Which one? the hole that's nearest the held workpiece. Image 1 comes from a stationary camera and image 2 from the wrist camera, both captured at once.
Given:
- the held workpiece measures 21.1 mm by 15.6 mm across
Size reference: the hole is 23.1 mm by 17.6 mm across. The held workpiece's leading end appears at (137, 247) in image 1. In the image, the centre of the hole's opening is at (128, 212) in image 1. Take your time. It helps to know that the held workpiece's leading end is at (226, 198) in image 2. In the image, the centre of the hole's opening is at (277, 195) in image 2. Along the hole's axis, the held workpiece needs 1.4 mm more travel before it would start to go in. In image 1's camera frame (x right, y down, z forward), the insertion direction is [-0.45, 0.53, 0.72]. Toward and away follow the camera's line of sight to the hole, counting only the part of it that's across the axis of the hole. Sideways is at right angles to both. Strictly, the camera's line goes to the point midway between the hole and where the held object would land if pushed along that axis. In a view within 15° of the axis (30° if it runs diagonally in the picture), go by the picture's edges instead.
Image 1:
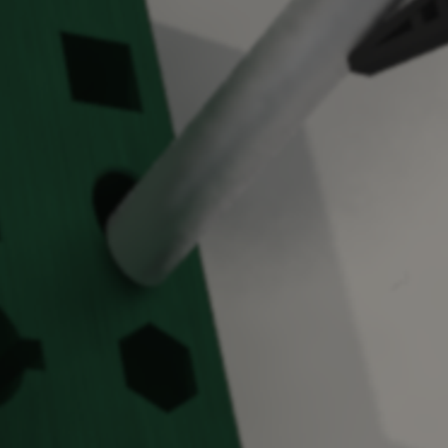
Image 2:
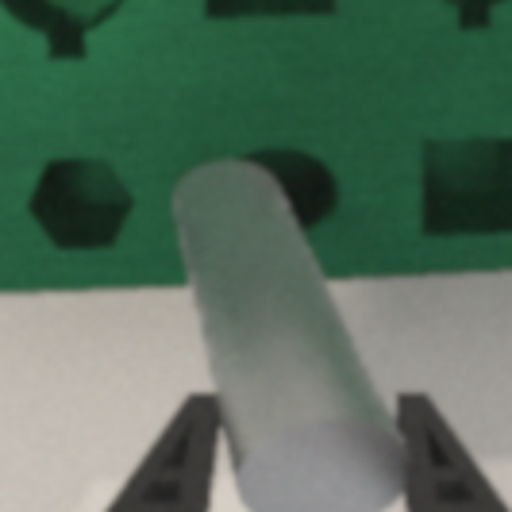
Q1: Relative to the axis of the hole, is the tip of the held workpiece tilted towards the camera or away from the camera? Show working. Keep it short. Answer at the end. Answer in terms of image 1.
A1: Tip at (137, 247)
50 mm back along its center line: (254, 111)
If it were straight, that would be at (261, 135)
The difference has a component of 12.5 px away from the camera
At about 3.14 px/mm, that's 12.5 / 3.14 = 4.0 mm
Its back end leans asin(4.0 / 50) = 5° that way, so its tip points towards the camera
Answer: Towards
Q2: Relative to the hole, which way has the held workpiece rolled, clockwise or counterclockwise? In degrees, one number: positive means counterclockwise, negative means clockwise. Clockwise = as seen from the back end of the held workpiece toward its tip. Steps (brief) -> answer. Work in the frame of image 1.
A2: Across its tip, its midline runs from (108, 242) to (166, 251)
Matched to the hole, that would run from (109, 243) to (166, 251)
So it's rolled about 2° clockwise
Answer: -2
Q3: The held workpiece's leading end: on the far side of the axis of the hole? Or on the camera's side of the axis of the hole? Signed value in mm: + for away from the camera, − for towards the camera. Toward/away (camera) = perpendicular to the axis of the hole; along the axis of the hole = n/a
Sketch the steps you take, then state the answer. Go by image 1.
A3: Image 1: tip at (137, 247), hole at (128, 212)
Image 2: tip at (226, 198), hole at (277, 195)
Let g be the gap along the axis, d the offset away from image 1's camera, and s the offset downward in image 1
s ≈ 7.3 mm
In image 1 it looks -3.8 mm out along the axis: 0.7 g + 0.71 d - 0.01 s = -3.8
In image 2 it looks -9.9 mm across the axis (right is positive): 0.61 d - 0.79 s = -9.9
Solving: g = 1.5 mm, d = -6.8 mm
Answer: -6.8
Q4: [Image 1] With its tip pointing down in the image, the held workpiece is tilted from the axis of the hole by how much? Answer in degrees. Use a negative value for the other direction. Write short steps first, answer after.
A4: Tip at (137, 247)
50 mm back along its center line: (254, 111)
If it were straight, that would be at (261, 135)
The difference has a component of 22.2 px up in the image
At about 4.83 px/mm, that's 22.2 / 4.83 = 4.6 mm
Its back end leans asin(4.6 / 50) = 5° that way, so its tip points down in the image
Answer: +5
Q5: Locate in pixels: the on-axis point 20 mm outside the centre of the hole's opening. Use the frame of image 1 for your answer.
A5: (174, 169)
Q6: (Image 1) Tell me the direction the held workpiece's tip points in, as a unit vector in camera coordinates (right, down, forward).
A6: [-0.43, 0.63, 0.64]
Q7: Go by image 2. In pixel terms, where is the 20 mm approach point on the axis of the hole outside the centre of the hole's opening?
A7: (280, 231)
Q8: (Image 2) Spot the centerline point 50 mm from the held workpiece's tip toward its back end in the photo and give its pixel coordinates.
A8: (262, 301)
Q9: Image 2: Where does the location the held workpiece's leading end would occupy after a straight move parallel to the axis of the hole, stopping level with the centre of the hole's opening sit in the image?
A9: (226, 196)
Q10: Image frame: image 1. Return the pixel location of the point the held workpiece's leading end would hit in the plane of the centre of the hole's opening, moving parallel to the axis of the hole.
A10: (134, 250)
